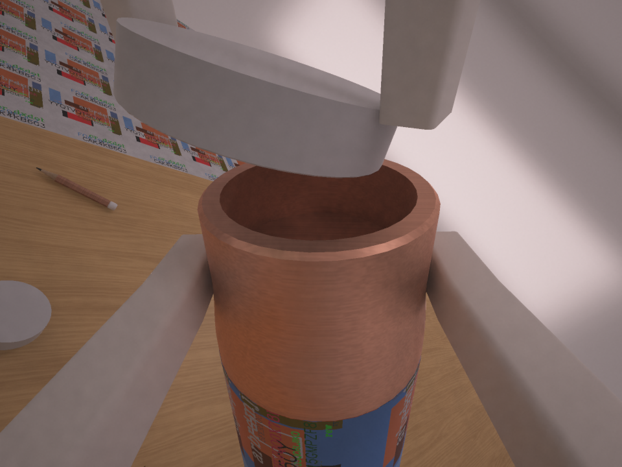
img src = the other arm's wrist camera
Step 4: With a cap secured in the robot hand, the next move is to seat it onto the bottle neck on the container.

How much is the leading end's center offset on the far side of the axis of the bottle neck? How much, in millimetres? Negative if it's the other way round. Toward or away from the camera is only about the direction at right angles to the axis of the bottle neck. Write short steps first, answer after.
Leading end at x=259, y=122, bottle neck at x=317, y=188
Gap along the axis ≈ 12.5 mm
Pushed straight on, it lands at x=264, y=175
Its miss has a component of 15.5 px away from the camera
Scale that way ≈ 1.75 px/mm
Offset = 15.5 / 1.75 = 8.9 mm
Answer: 8.9
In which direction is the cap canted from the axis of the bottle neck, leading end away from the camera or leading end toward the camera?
toward
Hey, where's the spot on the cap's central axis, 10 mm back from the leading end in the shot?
x=270, y=75
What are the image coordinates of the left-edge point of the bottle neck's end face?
x=203, y=194
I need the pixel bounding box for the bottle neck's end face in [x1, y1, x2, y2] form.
[202, 151, 435, 252]
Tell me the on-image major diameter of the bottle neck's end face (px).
233 px
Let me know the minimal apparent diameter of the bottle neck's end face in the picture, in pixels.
101 px
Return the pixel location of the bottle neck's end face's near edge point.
x=331, y=251
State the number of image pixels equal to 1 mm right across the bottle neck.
4.5
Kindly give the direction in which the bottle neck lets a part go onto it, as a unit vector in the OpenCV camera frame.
[0.02, 0.85, 0.52]
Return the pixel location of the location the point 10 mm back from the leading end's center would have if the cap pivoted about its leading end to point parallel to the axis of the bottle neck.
x=254, y=73
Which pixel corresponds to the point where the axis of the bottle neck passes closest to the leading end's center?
x=317, y=131
